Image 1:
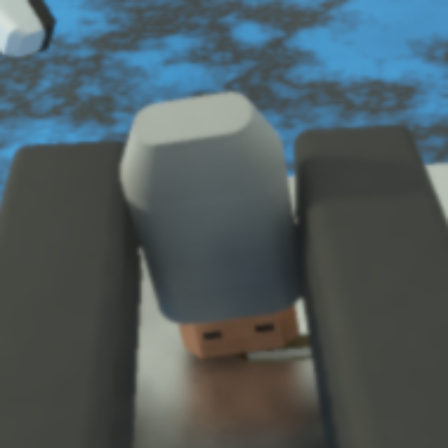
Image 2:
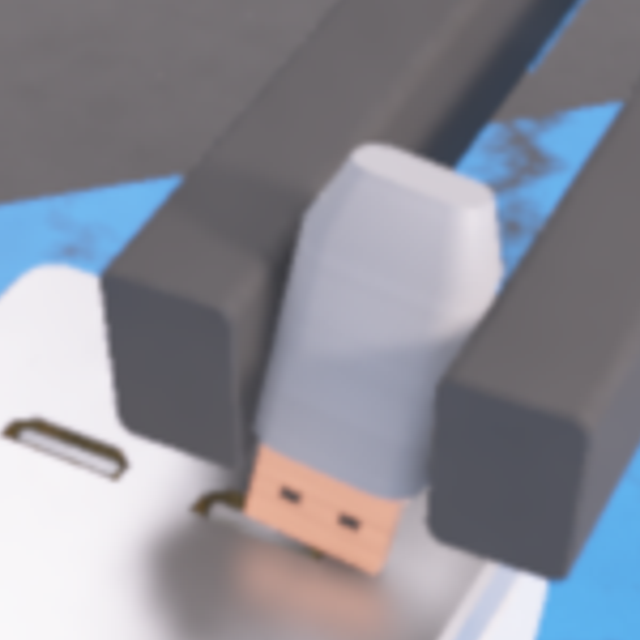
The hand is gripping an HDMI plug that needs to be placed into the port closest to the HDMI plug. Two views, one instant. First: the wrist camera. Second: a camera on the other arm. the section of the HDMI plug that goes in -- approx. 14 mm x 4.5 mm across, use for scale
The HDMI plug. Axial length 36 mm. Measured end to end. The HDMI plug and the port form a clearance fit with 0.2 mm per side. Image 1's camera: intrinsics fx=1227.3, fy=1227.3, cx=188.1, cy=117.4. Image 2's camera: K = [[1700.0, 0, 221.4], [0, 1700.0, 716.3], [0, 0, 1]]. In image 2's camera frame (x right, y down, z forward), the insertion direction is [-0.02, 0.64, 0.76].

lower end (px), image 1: (242, 338)
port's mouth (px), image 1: (294, 347)
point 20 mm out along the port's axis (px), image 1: (285, 209)
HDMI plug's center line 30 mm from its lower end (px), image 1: (202, 162)
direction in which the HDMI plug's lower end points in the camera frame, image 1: [0.17, 0.73, 0.66]
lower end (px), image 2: (318, 535)
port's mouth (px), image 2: (263, 520)
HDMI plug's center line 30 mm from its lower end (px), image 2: (402, 246)
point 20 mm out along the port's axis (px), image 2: (272, 354)
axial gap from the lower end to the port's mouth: 1.5 mm
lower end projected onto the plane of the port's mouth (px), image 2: (317, 546)
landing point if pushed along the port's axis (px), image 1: (243, 348)
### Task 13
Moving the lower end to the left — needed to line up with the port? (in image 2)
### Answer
yes
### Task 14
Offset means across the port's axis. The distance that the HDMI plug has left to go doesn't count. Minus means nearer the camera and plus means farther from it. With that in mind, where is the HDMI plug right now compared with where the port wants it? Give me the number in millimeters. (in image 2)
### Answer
-3.1 mm
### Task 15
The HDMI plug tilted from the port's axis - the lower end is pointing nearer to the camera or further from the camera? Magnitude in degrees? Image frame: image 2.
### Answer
nearer, 9 degrees
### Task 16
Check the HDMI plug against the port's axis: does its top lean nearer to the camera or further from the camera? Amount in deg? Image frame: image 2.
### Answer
further, 9 degrees
